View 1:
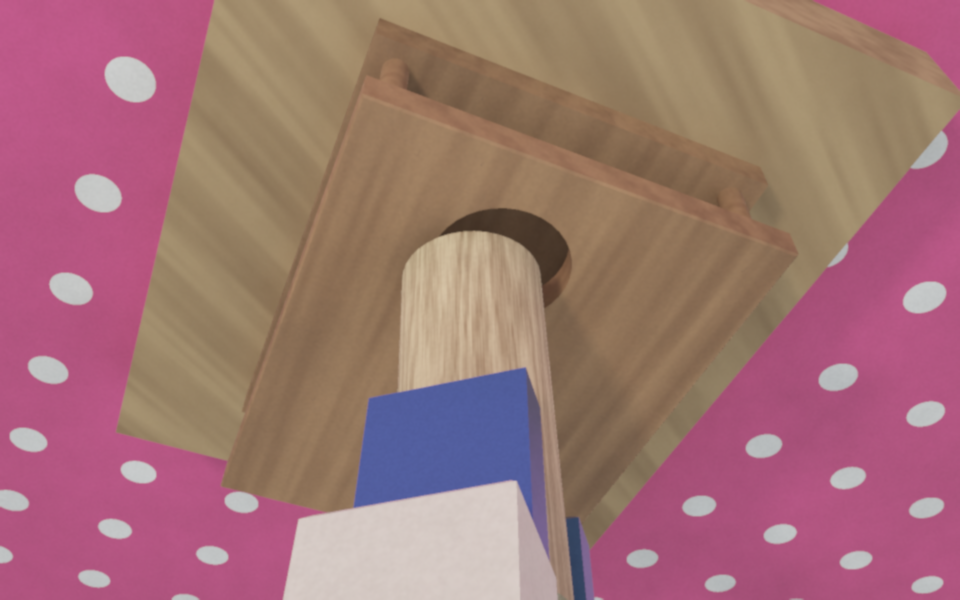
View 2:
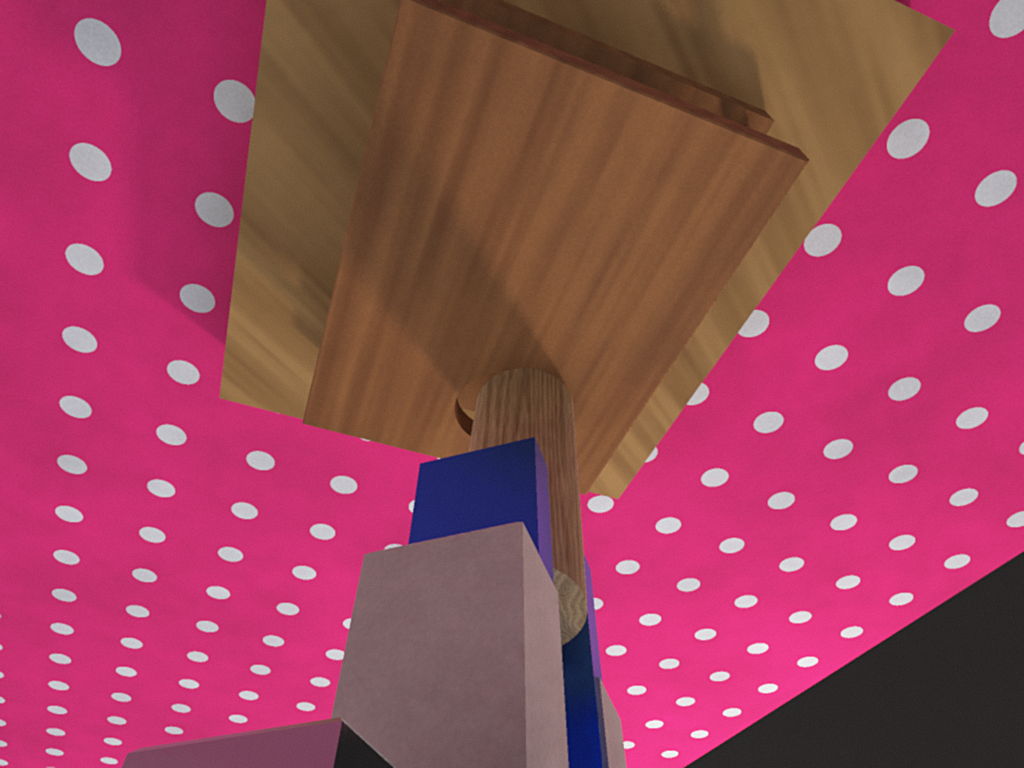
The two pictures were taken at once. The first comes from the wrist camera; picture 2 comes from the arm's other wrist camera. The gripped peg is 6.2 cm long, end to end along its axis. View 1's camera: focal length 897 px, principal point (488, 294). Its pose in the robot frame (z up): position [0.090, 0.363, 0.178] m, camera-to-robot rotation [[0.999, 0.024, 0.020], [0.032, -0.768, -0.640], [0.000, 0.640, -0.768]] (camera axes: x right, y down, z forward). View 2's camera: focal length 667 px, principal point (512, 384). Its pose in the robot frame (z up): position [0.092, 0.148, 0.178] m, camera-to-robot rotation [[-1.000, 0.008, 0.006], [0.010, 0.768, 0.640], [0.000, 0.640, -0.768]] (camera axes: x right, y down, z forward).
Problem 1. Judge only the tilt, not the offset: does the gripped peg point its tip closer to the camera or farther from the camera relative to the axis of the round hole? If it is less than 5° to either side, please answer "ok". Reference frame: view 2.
farther

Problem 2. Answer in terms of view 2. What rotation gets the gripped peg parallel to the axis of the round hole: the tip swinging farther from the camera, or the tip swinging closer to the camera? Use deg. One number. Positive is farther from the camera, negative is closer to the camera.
-8
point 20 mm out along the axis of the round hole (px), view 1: (501, 342)
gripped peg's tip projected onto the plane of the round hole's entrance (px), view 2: (524, 405)
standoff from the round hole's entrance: 2 mm

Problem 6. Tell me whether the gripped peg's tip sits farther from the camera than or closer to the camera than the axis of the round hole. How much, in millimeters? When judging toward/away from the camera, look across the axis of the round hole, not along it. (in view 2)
closer, 2 mm

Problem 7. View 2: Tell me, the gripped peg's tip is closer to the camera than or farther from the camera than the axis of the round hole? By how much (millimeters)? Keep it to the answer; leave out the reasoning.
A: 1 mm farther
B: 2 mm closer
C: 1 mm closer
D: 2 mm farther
B
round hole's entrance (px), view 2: (504, 410)
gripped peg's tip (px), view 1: (471, 281)
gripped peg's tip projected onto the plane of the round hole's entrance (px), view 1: (471, 274)

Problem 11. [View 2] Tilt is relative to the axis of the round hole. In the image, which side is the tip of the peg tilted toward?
Right
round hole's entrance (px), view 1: (500, 267)

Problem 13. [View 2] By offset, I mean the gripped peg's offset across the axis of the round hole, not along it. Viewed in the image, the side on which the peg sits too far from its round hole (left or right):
Right

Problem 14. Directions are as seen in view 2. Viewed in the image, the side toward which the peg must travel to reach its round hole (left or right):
Left
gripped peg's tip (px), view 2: (524, 410)
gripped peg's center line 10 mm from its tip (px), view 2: (523, 433)
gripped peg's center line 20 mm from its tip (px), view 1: (474, 369)

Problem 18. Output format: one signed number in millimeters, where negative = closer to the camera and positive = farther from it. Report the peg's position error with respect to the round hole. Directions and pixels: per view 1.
2

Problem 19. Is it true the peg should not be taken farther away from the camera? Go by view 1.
Yes

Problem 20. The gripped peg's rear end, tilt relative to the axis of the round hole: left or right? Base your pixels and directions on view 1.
right
